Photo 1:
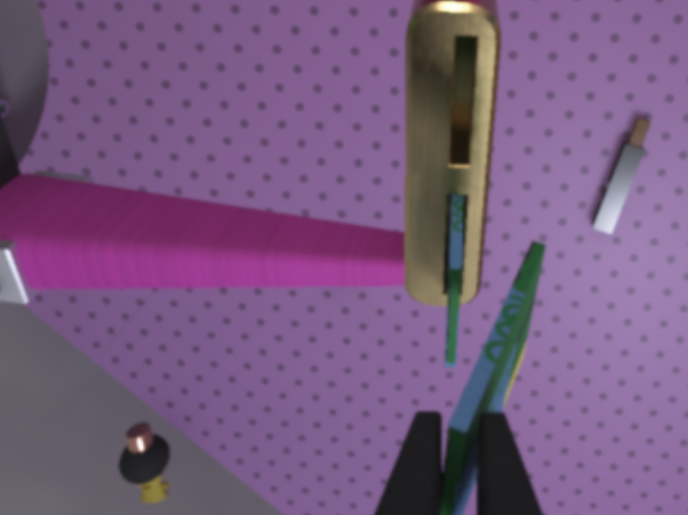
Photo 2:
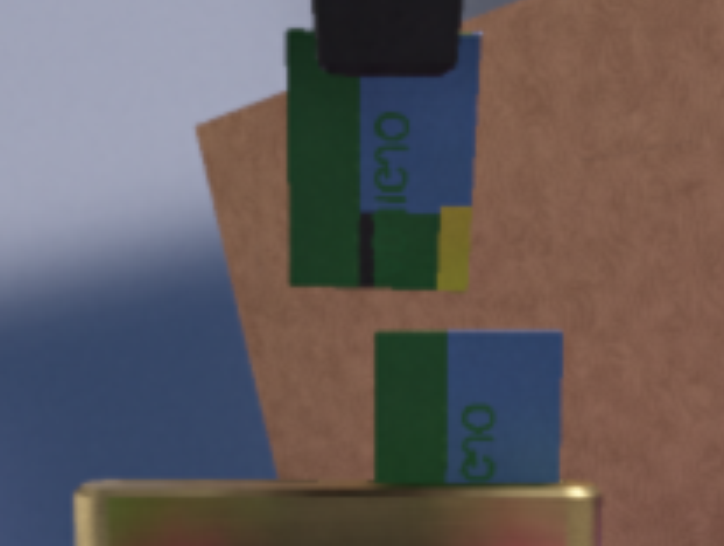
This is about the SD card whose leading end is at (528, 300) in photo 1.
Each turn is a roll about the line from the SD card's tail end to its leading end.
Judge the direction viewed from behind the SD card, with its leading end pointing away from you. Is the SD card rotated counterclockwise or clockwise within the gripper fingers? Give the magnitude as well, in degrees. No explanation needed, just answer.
Clockwise, 5 deg

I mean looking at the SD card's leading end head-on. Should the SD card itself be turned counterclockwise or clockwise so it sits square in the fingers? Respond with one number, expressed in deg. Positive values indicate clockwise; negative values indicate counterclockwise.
+5
